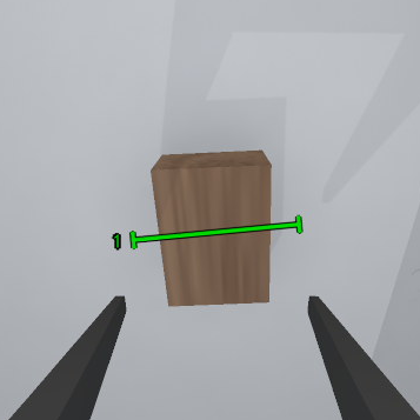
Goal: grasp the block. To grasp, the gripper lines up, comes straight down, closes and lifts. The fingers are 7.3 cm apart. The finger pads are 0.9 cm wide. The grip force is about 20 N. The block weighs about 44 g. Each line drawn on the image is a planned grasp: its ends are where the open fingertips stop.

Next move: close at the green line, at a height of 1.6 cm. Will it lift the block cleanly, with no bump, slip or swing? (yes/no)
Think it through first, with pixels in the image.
Open fingertips: (133, 240) and (299, 224)
Way in: clear.
The fingers overlap it by 0.9 cm from their tips.
Width at the pads: 4.5 cm
Once gripped, the pads press on it head-on.
Weight: about 44 g
Center of mass: (215, 228), 0.1 cm horizontally from the middle of where it's gripped
The pads can hold that.
Answer: yes
